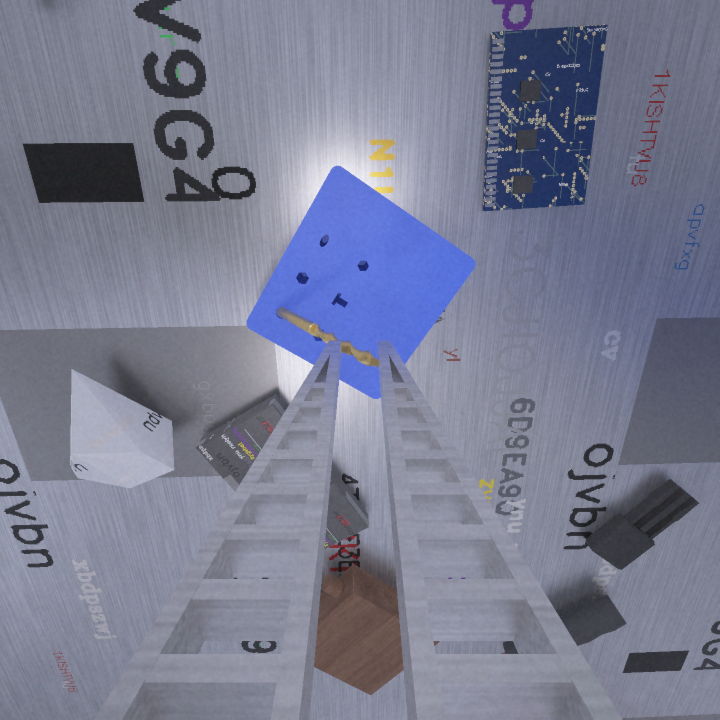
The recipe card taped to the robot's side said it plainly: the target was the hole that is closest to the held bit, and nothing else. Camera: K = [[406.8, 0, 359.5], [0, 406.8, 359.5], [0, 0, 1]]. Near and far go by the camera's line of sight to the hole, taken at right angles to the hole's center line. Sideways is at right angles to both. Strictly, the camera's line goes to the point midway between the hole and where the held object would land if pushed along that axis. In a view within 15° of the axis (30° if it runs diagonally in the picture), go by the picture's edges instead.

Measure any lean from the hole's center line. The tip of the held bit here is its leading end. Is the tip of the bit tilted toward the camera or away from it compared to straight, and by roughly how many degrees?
Away from the camera, 18°
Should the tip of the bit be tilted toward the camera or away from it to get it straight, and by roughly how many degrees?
Toward the camera, 18°
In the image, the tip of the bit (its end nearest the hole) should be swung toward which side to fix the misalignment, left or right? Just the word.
right
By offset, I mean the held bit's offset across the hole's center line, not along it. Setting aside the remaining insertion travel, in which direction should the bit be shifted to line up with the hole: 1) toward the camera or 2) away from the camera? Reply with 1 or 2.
2
